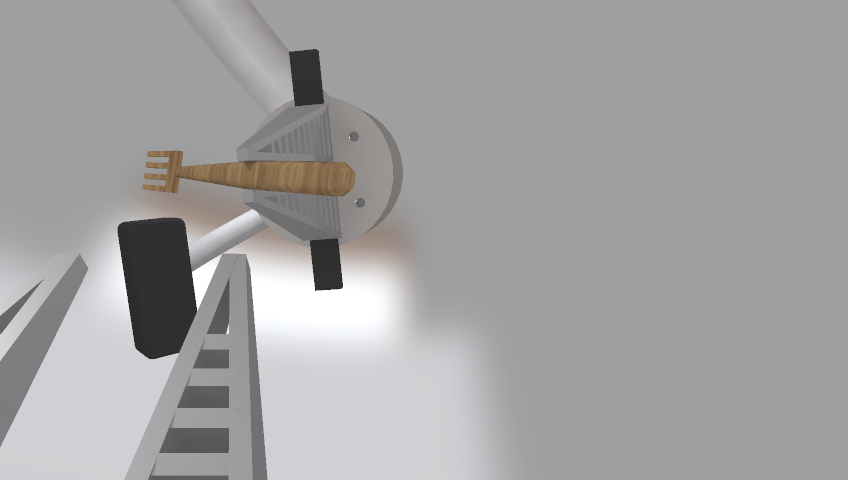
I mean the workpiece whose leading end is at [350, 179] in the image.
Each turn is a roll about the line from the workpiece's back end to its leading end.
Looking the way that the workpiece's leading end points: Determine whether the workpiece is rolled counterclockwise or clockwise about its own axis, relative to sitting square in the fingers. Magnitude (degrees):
counterclockwise, 14 degrees
